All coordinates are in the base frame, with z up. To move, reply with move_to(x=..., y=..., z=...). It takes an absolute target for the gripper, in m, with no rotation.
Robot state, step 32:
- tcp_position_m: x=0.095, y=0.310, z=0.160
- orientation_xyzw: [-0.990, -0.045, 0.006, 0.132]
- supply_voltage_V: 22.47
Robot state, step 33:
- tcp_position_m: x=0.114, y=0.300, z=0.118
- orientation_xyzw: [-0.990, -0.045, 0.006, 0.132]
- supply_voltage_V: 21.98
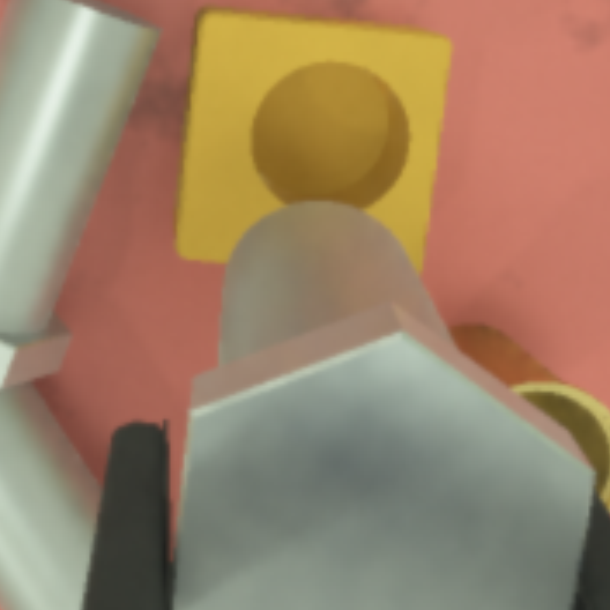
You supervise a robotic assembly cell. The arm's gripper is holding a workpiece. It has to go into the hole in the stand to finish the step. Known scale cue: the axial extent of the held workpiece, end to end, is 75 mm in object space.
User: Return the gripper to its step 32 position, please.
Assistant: move_to(x=0.095, y=0.310, z=0.160)

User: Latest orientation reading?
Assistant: [-0.990, -0.045, 0.006, 0.132]

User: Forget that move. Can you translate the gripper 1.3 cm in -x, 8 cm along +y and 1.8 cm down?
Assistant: move_to(x=0.101, y=0.380, z=0.100)
